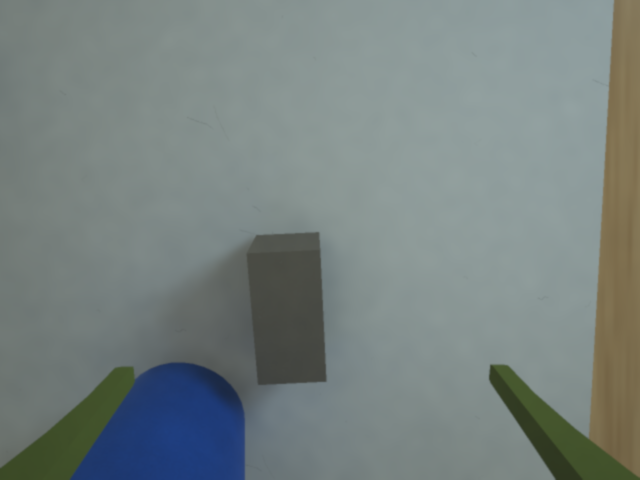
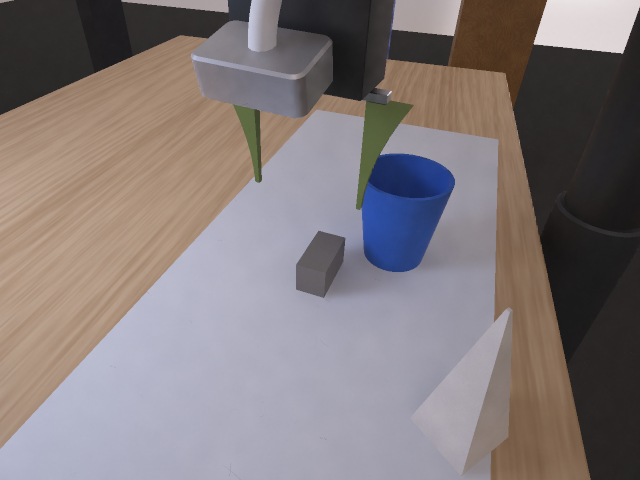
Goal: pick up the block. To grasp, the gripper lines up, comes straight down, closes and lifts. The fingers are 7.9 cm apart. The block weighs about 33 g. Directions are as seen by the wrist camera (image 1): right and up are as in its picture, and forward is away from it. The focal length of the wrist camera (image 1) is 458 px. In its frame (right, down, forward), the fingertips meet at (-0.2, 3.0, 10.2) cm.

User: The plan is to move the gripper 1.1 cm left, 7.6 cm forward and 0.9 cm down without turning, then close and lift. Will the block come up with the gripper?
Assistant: Yes.
